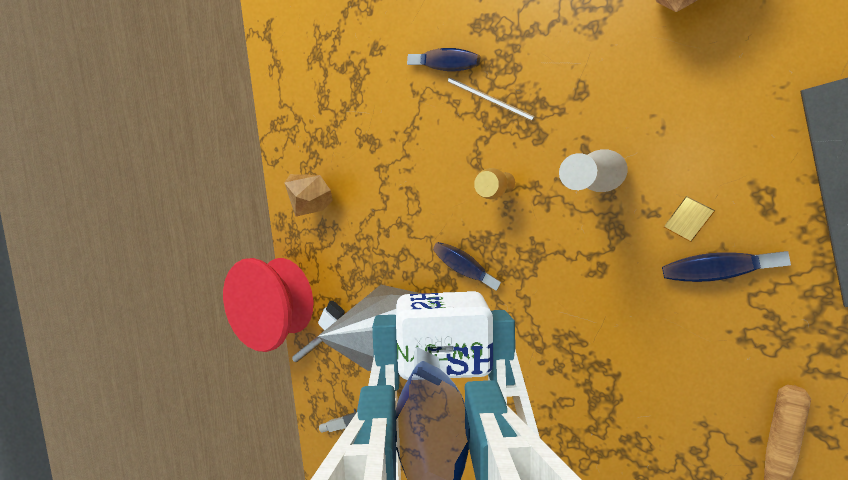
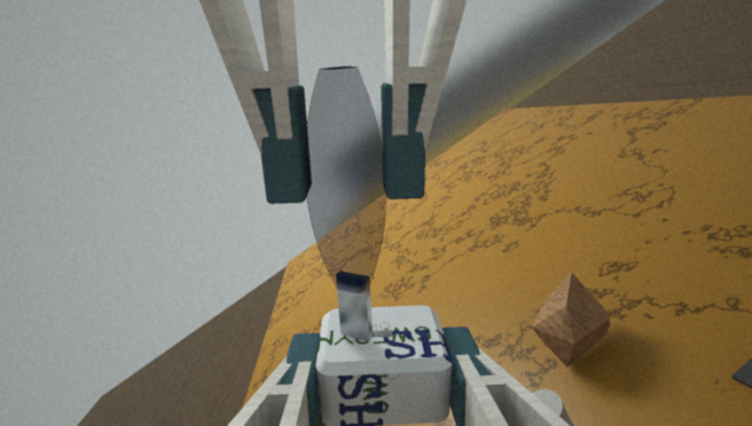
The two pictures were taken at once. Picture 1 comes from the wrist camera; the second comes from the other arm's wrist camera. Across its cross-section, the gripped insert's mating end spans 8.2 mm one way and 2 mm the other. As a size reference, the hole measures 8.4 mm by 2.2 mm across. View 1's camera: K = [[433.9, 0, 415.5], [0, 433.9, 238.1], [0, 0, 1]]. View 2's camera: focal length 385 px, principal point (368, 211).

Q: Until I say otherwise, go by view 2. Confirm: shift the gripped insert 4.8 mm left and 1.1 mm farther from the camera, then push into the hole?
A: No. That move goes the wrong way. Swing the gripped insert's rear end 4° closer to the camera, pivoting on its tip. Twist it 29° counterclockwise, as seen from its rear end. Shift the gripped insert 4.8 mm right and 1.1 mm farther from the camera. Then guide it straight in.
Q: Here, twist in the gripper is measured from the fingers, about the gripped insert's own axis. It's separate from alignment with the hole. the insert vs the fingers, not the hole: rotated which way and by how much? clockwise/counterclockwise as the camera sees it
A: clockwise, 29°
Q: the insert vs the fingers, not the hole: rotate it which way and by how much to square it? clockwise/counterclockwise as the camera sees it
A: counterclockwise, 29°
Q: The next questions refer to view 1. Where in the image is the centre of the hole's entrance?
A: (440, 350)
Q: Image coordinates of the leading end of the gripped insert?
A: (426, 354)
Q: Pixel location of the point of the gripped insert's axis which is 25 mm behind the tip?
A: (429, 390)
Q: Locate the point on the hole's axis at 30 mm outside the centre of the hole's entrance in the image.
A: (450, 401)
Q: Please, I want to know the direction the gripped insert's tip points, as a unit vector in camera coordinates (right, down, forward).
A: [0.00, -0.14, 0.99]
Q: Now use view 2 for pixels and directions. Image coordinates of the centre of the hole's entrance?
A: (375, 333)
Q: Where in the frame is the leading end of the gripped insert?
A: (356, 336)
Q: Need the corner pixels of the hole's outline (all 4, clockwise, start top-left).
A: (359, 331), (391, 330), (392, 335), (359, 337)
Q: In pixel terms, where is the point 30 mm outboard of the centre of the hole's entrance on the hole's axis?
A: (372, 223)
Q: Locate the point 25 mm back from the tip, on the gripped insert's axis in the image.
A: (350, 242)
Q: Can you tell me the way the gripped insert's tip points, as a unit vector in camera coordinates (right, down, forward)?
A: [0.05, 0.96, 0.28]
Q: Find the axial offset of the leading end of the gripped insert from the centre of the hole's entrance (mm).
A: 0.4
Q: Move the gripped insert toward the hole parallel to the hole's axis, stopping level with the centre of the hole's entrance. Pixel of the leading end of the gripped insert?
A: (356, 337)
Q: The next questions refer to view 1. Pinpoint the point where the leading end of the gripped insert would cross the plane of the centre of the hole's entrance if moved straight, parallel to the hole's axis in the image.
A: (426, 353)
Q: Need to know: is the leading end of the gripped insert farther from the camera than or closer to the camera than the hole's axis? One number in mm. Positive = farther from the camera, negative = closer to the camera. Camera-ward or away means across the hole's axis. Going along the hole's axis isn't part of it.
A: +0.6
